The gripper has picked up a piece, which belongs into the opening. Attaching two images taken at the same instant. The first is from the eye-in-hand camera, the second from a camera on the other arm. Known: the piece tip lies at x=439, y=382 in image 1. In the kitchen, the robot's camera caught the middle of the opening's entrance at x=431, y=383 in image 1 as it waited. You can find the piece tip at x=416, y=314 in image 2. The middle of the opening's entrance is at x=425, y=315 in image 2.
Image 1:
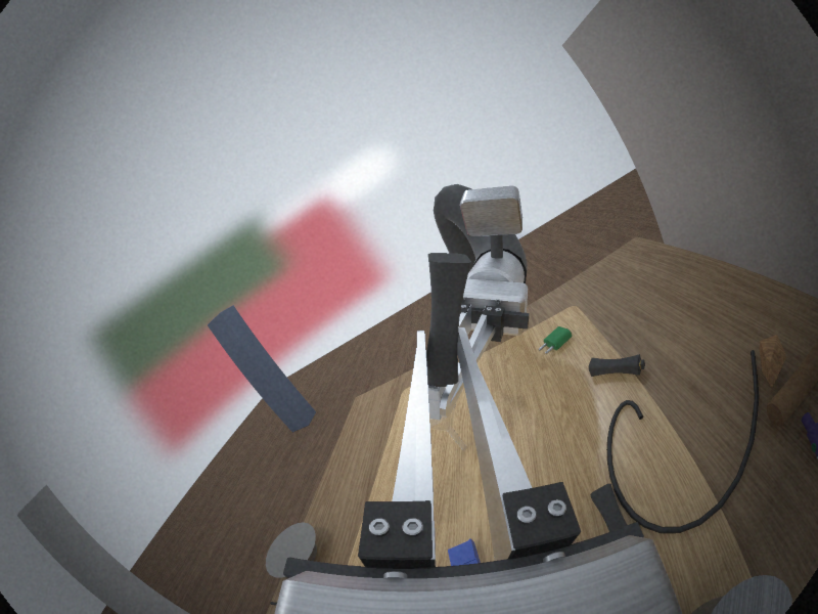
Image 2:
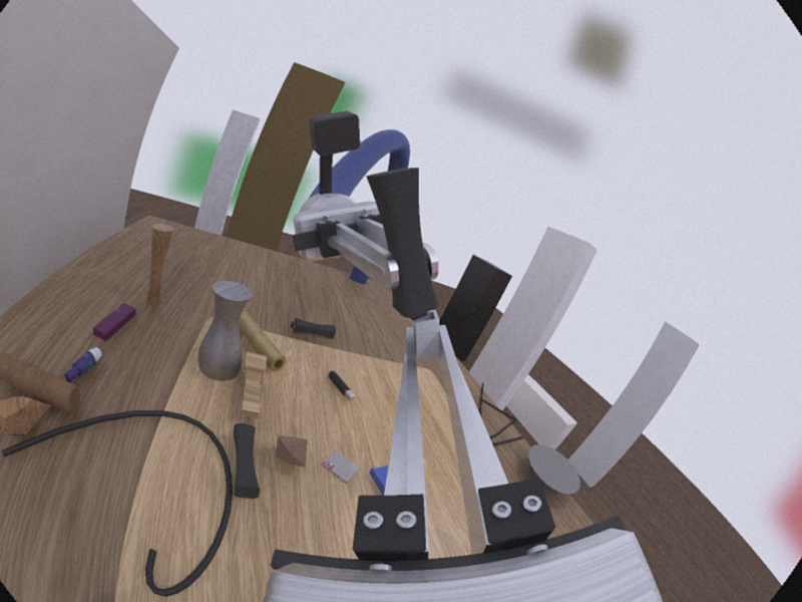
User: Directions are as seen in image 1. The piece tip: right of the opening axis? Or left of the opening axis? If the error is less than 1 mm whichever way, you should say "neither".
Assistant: right

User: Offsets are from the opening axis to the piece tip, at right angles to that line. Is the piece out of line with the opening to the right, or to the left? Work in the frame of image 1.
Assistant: right

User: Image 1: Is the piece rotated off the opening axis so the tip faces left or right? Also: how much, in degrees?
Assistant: left, 6.4 degrees
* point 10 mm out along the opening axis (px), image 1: x=431, y=369
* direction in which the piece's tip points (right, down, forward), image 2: [0.18, 0.87, 0.45]
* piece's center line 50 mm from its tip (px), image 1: x=446, y=302

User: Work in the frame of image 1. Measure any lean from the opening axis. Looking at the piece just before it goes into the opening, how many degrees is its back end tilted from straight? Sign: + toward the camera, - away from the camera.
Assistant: -1.7°

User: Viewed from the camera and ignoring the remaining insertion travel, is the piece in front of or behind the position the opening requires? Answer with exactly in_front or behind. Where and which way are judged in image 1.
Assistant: in_front

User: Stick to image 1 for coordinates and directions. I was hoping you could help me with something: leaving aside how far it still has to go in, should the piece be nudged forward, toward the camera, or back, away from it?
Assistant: back
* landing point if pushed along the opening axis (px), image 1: x=439, y=383
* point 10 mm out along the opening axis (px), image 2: x=424, y=298
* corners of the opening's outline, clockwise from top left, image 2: x=416, y=312, x=432, y=311, x=435, y=318, x=418, y=320
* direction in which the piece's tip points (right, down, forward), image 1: [-0.01, 0.93, 0.37]
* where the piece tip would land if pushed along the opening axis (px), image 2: x=416, y=316
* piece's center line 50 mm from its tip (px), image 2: x=400, y=221

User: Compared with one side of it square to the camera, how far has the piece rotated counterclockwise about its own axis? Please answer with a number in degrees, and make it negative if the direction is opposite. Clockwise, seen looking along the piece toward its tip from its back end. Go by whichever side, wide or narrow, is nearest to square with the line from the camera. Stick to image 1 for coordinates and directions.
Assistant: 7.1

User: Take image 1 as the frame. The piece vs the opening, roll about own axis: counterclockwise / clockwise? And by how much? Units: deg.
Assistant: counterclockwise, 20.6 degrees

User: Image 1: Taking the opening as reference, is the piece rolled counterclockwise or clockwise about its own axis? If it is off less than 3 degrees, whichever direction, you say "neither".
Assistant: counterclockwise

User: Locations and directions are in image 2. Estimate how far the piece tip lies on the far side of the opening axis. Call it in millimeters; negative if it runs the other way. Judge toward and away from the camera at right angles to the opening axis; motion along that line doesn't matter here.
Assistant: -0.6

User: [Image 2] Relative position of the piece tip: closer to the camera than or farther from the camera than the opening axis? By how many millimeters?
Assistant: closer, 0.6 mm
